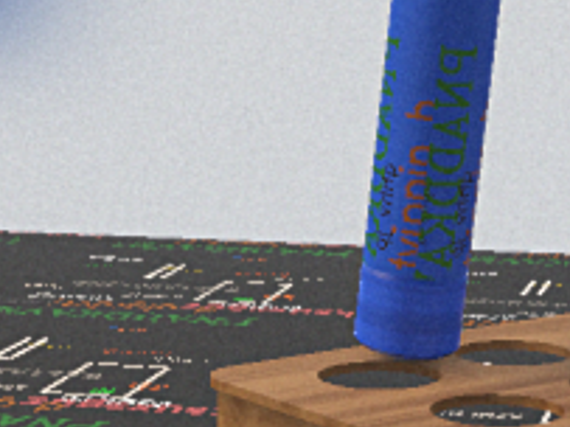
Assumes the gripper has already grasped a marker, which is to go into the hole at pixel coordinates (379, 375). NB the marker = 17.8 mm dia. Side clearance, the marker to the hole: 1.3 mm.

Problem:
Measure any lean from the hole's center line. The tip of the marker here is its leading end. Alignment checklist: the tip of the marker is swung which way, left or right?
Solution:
left

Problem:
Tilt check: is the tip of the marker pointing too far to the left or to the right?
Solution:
left

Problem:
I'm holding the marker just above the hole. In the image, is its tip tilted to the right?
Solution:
No

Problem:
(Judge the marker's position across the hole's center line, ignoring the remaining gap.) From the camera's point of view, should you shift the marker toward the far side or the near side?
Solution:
The near side

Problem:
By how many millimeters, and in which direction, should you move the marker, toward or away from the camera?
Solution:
12.1 mm toward the camera

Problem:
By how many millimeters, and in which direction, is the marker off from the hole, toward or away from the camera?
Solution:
12.1 mm away from the camera

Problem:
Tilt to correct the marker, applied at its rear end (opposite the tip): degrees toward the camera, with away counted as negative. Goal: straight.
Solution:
-5°

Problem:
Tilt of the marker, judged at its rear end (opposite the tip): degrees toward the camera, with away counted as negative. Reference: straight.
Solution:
5°

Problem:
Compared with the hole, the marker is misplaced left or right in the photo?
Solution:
Right
